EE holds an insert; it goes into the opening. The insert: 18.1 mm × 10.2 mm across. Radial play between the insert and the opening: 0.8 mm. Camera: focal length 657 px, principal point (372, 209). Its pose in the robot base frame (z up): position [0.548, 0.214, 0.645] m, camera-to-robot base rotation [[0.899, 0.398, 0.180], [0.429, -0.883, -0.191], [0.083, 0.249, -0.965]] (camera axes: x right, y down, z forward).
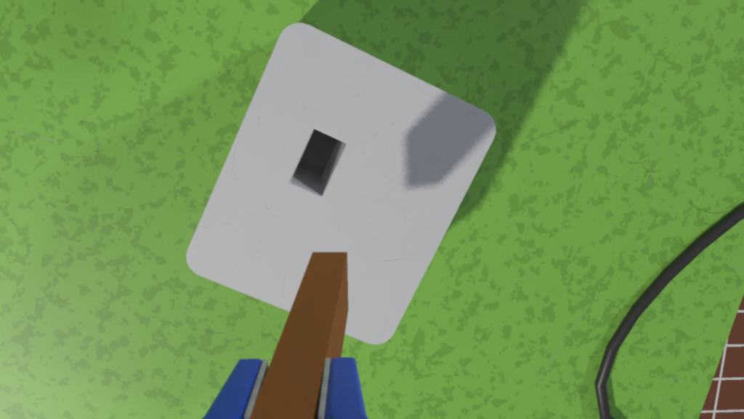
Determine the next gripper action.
Tilt the insert's rear end 6° right, pivoting on its tip. Turn it 26° clockwise, as seen from its rear end. Move the insert 2.9 mm left and 29.1 mm up in the image. Then guide it straight in.
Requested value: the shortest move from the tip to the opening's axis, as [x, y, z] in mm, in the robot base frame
[-15.2, 25.1, 0.0]
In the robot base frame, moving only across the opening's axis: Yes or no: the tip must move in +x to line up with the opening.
no
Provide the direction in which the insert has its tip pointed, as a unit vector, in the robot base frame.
[0.11, 0.02, -0.99]
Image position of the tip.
(330, 281)
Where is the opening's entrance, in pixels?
(318, 163)
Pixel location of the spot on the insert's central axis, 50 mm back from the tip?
(311, 356)
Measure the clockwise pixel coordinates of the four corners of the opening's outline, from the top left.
(314, 128), (346, 143), (322, 196), (289, 182)
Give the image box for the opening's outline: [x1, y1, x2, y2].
[289, 128, 346, 196]
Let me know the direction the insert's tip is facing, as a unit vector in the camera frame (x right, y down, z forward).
[0.02, -0.23, 0.97]
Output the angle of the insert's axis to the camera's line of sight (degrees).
20°
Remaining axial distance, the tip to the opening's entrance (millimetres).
Unclear when looking along the axis: about 22 to 45 mm. A side view would settle it.
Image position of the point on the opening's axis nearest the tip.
(318, 185)
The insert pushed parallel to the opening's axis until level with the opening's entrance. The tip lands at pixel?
(328, 245)
